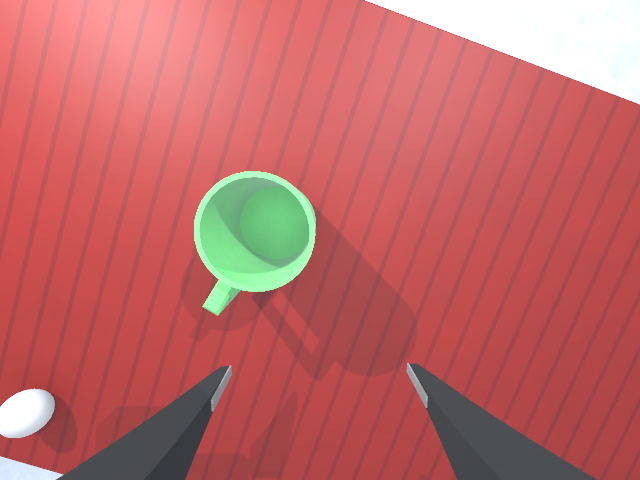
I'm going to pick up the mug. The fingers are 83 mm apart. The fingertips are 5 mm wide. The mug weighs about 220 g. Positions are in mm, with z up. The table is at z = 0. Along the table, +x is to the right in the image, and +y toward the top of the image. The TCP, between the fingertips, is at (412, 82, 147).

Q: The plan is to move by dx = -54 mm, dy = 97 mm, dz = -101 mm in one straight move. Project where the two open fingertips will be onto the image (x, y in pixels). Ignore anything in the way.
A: (193, 179) and (301, 178)

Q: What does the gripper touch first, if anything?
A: The mug

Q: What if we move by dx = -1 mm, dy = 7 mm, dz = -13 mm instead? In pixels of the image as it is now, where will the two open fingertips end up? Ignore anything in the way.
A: (236, 342) and (397, 340)

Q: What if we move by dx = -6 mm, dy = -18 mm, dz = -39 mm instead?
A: (241, 363) and (377, 361)

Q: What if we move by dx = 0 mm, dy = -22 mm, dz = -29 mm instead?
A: (247, 378) and (390, 376)

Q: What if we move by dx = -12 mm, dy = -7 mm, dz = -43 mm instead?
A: (232, 343) and (366, 341)
